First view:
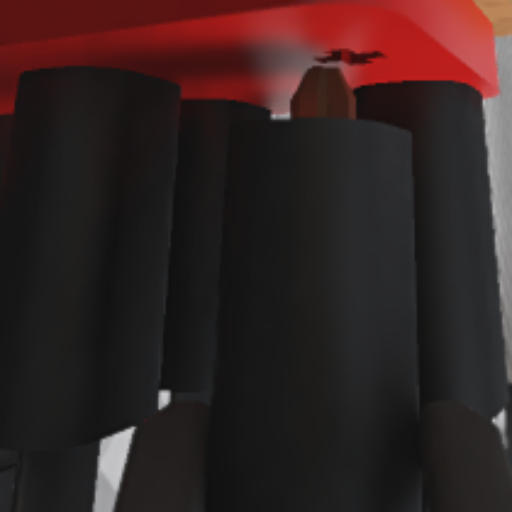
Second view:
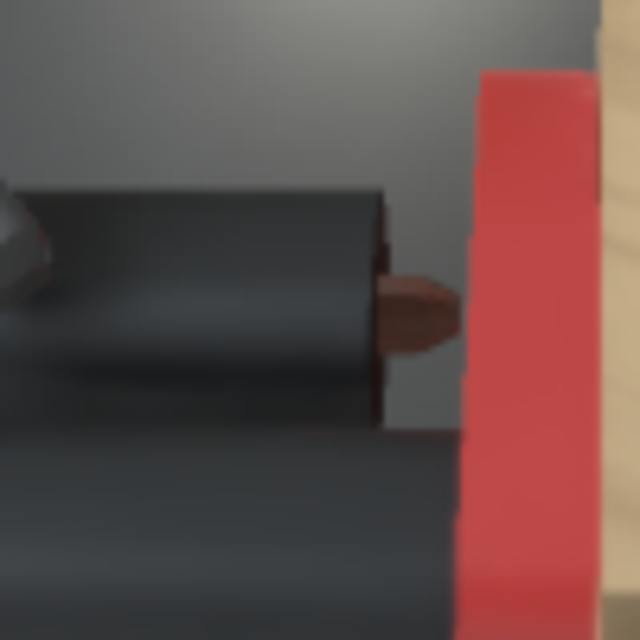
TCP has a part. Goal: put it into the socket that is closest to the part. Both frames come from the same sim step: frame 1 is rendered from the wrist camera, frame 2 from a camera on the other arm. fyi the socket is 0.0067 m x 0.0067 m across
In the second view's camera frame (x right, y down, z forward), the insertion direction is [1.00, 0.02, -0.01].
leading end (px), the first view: (323, 68)
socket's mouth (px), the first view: (349, 57)
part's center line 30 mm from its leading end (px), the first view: (317, 458)
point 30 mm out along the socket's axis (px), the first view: (355, 445)
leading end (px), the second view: (460, 314)
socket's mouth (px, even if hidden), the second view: (474, 302)
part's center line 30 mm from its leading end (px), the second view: (23, 312)
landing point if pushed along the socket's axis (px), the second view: (474, 315)
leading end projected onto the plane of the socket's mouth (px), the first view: (323, 58)
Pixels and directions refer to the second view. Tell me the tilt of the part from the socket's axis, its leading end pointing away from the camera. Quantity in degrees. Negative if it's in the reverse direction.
-1
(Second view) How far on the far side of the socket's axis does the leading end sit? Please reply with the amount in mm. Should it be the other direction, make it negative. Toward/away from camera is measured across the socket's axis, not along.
+2.2
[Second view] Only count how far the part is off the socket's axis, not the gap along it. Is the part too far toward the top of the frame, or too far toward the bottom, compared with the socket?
Too far toward the bottom
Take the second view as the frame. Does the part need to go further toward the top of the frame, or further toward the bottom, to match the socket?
Further toward the top
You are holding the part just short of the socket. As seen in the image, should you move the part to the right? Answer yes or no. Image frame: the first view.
Yes
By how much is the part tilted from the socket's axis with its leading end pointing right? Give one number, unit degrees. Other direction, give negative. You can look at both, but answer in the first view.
+1
